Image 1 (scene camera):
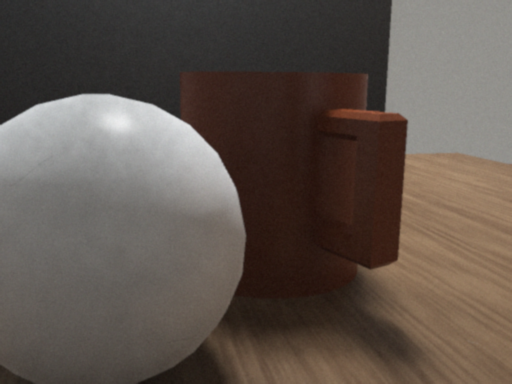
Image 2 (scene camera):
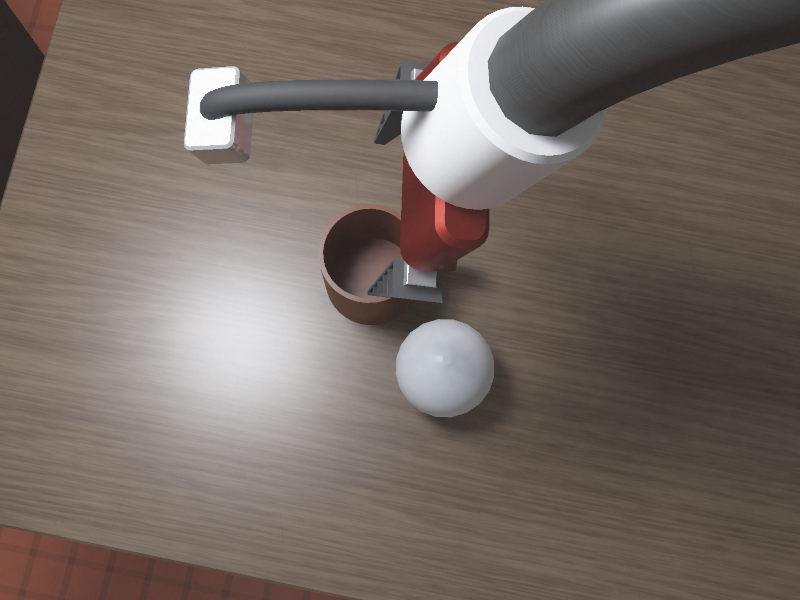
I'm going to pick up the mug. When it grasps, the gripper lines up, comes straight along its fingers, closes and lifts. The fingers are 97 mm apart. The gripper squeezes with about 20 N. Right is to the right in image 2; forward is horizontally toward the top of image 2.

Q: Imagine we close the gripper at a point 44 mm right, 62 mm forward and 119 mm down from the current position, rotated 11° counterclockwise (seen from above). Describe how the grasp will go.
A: A finger hits the mug on the way in.
